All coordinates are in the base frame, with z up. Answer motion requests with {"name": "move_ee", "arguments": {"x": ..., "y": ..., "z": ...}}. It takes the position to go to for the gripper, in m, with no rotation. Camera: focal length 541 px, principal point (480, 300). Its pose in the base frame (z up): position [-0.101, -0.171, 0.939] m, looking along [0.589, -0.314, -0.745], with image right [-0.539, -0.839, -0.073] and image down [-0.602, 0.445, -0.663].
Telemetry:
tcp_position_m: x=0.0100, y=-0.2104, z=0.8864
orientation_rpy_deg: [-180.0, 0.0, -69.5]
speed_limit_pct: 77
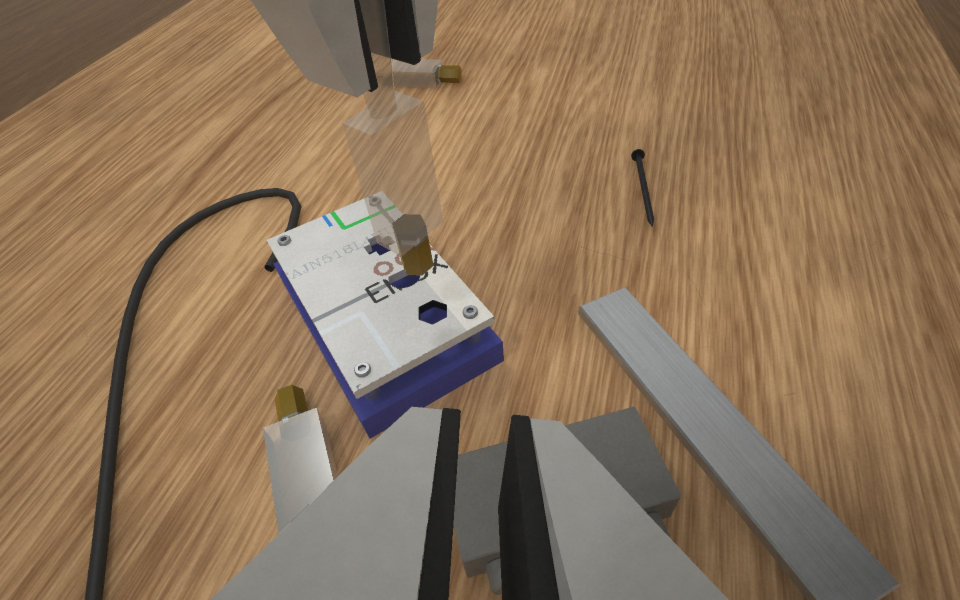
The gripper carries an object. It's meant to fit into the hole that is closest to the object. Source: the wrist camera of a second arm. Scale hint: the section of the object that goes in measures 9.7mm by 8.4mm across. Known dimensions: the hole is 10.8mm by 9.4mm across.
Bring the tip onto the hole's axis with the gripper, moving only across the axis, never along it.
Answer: {"name": "move_ee", "arguments": {"x": 0.0094, "y": -0.2117, "z": 0.8864}}
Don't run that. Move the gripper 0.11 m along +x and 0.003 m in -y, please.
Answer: {"name": "move_ee", "arguments": {"x": 0.1200, "y": -0.2134, "z": 0.8864}}
